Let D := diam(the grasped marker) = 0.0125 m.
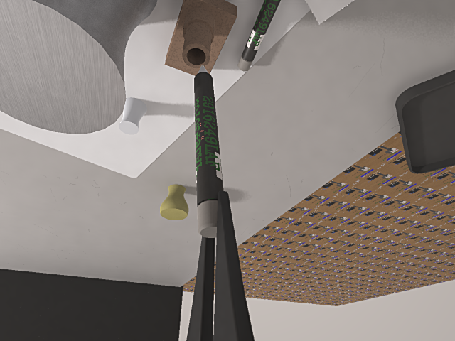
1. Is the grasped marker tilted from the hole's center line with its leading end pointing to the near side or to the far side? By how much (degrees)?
far side, 5 degrees
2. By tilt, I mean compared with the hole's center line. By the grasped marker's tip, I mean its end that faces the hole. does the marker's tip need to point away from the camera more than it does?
no
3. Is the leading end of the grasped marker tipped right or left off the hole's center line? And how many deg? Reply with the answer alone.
left, 4 degrees
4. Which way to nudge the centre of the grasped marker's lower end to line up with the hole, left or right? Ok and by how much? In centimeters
left, 0.50 cm
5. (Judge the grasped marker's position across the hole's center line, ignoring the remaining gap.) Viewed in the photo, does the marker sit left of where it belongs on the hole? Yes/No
No
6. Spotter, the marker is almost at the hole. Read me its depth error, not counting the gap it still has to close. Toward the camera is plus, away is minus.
+2.1 mm
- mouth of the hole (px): (196, 56)
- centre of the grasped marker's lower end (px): (202, 65)
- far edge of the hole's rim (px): (195, 64)
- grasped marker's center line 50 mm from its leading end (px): (205, 111)
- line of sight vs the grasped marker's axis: 31 degrees
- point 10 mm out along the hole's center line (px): (195, 65)
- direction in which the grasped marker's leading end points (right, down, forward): [-0.09, -0.78, 0.62]
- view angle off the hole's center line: 34 degrees
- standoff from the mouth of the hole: 1.23 cm
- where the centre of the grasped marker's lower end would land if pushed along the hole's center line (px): (203, 55)
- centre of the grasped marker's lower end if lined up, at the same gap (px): (195, 67)
